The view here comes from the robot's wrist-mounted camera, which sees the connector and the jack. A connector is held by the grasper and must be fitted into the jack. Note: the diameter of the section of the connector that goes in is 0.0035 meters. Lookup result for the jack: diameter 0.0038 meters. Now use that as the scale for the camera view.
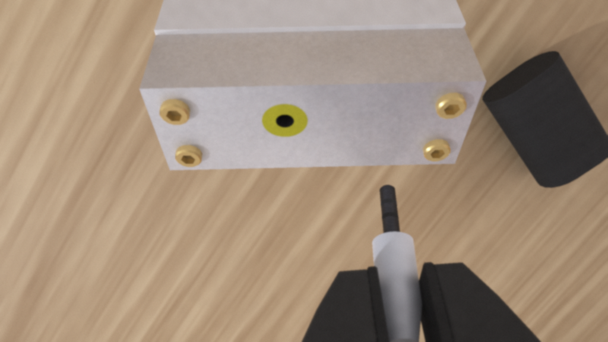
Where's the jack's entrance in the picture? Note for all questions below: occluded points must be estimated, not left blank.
(284, 120)
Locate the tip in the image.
(387, 187)
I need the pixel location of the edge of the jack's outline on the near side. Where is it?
(283, 114)
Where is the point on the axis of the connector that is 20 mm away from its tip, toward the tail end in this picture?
(395, 268)
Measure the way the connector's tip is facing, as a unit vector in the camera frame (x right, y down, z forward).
[0.03, -0.78, 0.62]
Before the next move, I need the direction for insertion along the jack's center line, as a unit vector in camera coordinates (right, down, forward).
[-0.02, -0.78, 0.63]
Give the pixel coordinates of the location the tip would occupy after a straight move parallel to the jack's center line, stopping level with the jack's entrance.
(384, 172)
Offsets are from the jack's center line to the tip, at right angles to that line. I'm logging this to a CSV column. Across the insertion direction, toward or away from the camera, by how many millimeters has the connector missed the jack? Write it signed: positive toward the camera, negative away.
-19.7
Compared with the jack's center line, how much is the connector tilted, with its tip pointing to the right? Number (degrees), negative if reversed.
3
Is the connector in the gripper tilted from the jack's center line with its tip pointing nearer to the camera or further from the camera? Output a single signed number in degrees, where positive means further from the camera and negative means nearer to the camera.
0
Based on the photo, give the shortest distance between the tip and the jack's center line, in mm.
28.3
